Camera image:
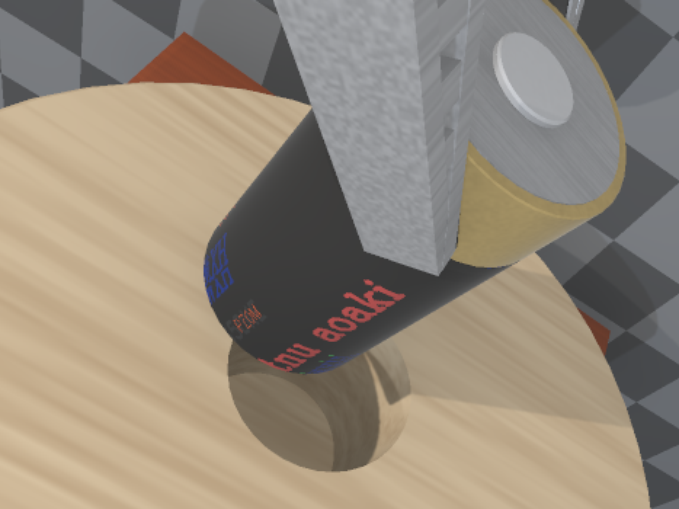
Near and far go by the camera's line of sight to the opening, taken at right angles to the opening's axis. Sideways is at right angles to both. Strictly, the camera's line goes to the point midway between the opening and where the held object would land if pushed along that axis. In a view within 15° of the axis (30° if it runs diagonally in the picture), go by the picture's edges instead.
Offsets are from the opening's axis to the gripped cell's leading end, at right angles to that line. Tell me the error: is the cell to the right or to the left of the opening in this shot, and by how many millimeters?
To the left, 14.1 millimeters
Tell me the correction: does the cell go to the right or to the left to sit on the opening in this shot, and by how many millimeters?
To the right, 14.1 millimeters
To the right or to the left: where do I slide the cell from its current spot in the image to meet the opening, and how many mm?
To the right, 14.1 mm
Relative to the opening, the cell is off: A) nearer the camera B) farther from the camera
B
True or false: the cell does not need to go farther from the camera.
True
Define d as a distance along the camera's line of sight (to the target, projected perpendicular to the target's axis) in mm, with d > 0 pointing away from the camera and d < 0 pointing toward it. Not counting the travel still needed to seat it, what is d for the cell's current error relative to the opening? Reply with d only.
9.8
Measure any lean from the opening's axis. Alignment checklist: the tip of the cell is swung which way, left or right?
left
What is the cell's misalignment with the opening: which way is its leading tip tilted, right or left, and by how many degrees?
Left, 8 degrees
